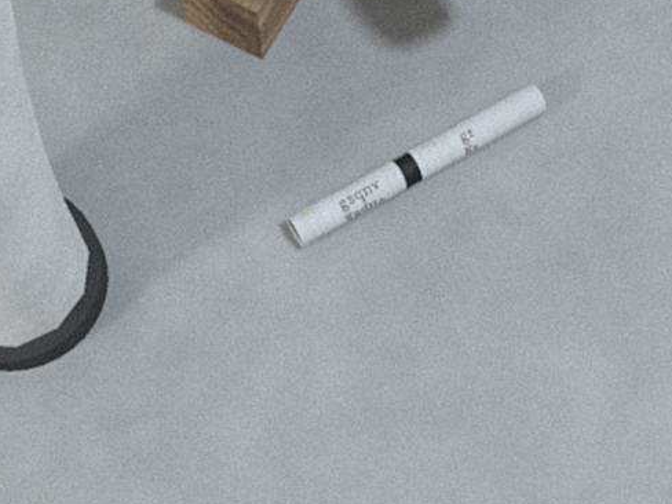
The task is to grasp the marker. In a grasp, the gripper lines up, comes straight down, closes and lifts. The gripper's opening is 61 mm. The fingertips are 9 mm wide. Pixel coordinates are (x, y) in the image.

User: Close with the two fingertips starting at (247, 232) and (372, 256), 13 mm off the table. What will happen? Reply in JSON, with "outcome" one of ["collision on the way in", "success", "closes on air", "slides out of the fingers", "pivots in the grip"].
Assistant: {"outcome": "slides out of the fingers"}
